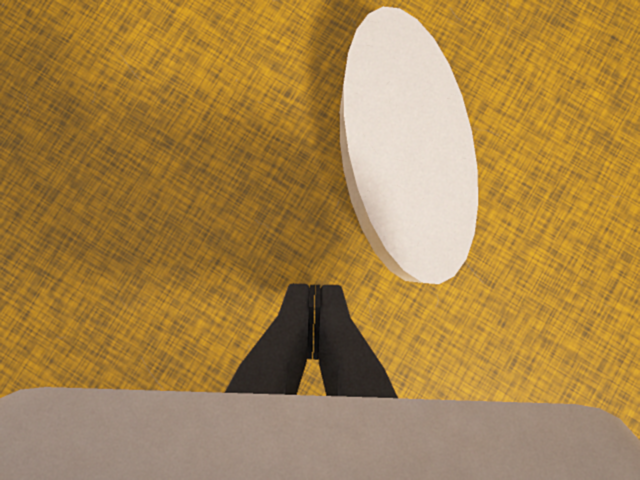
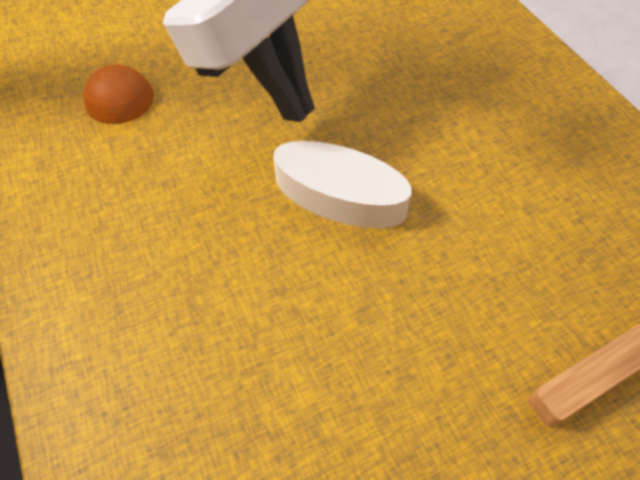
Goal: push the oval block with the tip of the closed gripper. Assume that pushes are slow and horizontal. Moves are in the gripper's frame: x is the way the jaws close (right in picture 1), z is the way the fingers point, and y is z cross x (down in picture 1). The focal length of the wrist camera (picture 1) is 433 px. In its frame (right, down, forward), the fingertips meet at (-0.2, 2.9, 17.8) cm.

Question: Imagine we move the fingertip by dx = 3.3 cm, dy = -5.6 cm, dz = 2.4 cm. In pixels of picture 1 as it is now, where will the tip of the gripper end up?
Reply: (396, 166)

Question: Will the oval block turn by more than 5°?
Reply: Yes
